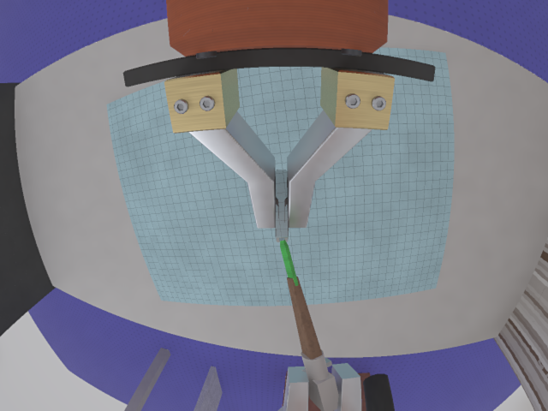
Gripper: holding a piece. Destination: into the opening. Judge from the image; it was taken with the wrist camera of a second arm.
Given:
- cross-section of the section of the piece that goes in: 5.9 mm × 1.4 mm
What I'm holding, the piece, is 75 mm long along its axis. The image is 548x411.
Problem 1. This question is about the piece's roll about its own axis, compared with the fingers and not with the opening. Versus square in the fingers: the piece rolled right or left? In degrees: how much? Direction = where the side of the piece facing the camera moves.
Hard to tell from this view: probably between 1° right and 31° right. A closer look or another angle would help.
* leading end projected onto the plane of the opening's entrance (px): (282, 237)
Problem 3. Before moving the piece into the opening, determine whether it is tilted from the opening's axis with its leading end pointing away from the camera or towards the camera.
towards
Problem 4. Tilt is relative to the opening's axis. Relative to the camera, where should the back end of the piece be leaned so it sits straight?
Toward the camera
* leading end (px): (282, 240)
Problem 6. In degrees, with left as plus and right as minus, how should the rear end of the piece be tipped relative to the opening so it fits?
+14°
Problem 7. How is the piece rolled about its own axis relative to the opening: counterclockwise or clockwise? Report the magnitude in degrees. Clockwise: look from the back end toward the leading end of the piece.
Unclear from this view: probably between 23° clockwise and 7° counterclockwise. A closer look or another angle would help.
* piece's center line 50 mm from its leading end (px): (313, 359)
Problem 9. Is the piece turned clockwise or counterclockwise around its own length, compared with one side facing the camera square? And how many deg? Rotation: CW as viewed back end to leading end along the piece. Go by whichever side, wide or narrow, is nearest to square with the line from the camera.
Can't tell exactly from this view: probably between 34° clockwise and 5° clockwise. A closer look or another angle would help.
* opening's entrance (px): (281, 239)
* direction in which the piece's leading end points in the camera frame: [-0.25, -0.96, 0.14]
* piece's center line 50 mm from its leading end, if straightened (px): (282, 375)
